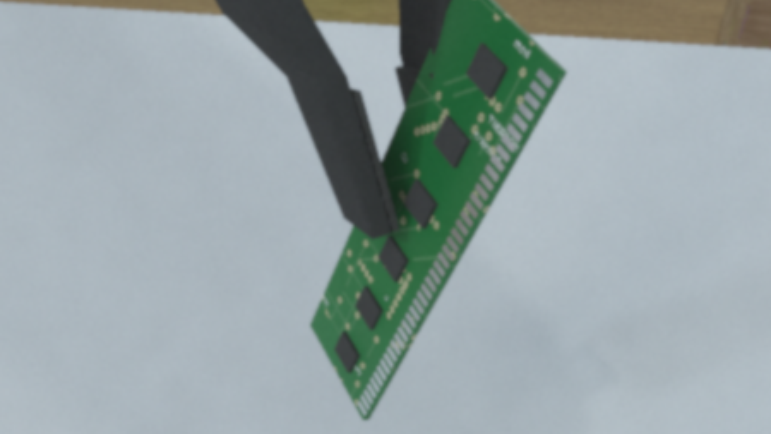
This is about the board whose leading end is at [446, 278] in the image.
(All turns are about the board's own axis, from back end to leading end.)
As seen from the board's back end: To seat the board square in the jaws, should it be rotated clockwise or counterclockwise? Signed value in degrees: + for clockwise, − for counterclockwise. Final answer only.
27
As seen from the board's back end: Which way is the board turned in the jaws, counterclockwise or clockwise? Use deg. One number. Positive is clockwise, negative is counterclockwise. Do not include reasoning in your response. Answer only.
-27
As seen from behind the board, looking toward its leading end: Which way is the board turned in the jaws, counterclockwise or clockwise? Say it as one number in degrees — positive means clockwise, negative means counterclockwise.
-27
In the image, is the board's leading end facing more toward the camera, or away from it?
Toward
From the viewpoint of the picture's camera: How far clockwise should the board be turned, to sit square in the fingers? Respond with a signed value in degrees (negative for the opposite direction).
-27
